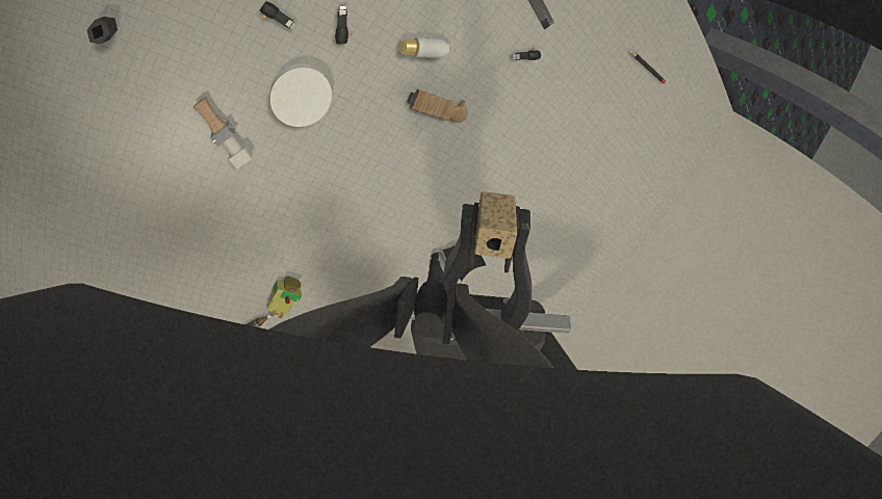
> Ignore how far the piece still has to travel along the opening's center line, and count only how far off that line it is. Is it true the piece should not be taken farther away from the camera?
Yes

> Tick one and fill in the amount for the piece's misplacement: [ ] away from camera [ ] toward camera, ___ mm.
Away from camera, 4.5 mm

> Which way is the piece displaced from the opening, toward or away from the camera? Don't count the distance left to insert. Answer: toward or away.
away

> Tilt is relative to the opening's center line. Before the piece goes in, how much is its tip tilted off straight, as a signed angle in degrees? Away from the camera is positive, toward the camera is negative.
+5°

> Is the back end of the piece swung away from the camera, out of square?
No

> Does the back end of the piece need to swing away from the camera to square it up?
Yes

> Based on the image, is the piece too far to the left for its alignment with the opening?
Yes

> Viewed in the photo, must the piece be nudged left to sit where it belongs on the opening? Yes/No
No

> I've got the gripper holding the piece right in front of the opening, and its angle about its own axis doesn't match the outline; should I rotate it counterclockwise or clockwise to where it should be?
Rotate it 23° clockwise.

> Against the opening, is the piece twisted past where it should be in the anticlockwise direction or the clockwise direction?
anticlockwise
